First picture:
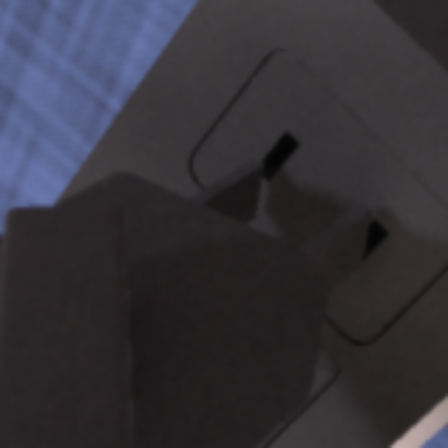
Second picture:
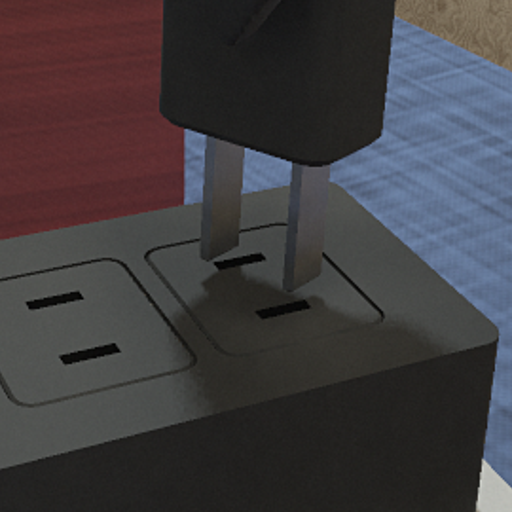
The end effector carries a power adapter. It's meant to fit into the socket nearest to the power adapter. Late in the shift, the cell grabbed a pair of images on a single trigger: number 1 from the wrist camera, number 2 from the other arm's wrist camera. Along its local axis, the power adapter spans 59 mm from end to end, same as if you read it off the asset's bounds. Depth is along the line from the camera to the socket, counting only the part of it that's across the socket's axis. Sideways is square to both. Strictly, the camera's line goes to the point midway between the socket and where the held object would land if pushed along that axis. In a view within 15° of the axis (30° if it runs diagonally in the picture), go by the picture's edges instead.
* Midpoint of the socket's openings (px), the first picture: (320, 200)
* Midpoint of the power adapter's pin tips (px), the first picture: (307, 209)
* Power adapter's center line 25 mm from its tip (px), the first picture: (166, 311)
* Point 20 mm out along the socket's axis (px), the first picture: (217, 295)
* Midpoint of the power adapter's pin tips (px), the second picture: (259, 268)
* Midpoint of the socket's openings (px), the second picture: (261, 284)
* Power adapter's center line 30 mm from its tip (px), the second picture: (275, 38)
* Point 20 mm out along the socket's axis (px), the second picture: (266, 141)
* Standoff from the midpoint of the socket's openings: 2.3 mm
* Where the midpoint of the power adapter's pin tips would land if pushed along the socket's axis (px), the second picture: (259, 284)
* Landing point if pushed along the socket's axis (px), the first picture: (318, 199)
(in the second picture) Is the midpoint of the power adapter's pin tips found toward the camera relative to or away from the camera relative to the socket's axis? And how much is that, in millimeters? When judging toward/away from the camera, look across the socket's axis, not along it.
Away, 0.1 mm
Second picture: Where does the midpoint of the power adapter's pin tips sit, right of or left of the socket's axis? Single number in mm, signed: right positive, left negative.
-0.3
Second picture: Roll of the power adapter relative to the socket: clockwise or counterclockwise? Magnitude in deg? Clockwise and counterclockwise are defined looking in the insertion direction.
Counterclockwise, 29 degrees
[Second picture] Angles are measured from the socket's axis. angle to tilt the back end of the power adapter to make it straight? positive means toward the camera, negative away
+5°
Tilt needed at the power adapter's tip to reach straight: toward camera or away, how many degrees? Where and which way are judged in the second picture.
Away, 5°
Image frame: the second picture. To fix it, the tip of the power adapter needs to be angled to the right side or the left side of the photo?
It needs to be angled to the right side.
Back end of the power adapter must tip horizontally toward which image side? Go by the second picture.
Left
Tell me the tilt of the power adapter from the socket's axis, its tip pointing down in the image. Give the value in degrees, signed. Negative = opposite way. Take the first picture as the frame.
+4
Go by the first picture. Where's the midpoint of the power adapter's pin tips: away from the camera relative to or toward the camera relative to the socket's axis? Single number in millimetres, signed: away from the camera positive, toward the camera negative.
+0.2
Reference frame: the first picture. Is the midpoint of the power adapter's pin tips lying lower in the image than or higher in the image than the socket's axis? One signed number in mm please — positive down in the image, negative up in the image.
-0.2
